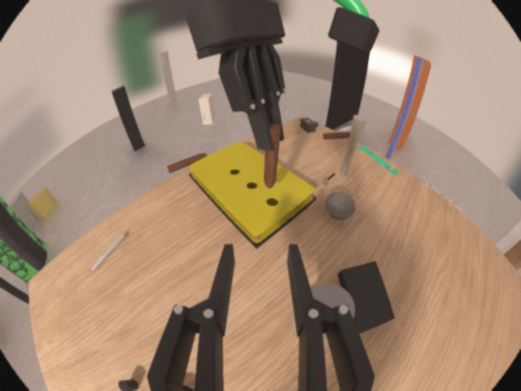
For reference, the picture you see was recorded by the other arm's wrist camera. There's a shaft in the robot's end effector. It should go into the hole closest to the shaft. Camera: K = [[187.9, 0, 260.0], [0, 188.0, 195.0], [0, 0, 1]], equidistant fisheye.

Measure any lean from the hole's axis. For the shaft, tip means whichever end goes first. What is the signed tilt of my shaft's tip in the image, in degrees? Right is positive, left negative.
-2°
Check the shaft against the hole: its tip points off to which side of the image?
Left
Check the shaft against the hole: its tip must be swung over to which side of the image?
Right
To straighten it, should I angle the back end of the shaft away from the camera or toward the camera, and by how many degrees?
Toward the camera, 3 degrees
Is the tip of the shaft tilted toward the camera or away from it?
toward
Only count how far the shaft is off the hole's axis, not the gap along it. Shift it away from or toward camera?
Toward
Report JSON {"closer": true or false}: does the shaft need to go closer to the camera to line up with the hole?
{"closer": true}
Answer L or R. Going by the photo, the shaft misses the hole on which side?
L
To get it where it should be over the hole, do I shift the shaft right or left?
right
